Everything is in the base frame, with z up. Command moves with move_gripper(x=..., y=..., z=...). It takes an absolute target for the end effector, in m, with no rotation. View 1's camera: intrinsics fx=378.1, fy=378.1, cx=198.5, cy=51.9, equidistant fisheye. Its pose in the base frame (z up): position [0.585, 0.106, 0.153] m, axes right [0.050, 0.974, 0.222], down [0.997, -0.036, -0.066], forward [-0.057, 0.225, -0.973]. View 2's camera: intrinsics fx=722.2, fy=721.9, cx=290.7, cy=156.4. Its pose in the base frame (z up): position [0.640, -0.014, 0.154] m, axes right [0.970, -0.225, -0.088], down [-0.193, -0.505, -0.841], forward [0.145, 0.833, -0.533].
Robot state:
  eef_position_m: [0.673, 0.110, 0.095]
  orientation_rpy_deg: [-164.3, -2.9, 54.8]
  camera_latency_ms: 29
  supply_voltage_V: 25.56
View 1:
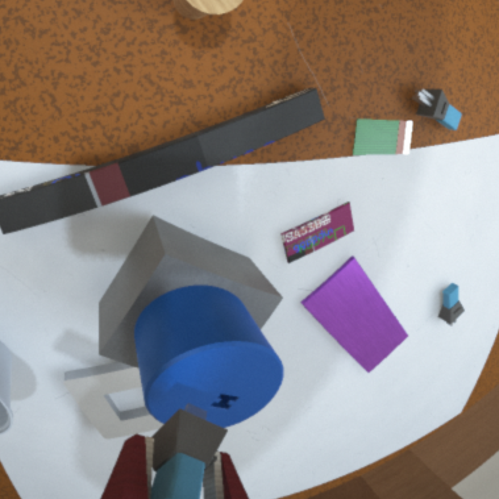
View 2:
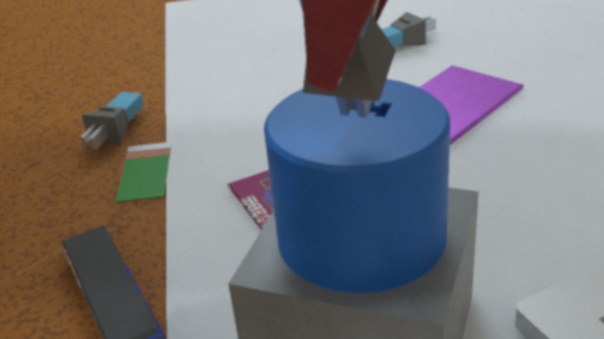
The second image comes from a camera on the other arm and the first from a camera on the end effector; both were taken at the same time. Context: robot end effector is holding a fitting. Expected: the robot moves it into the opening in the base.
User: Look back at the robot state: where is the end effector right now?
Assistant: [0.673, 0.110, 0.095]
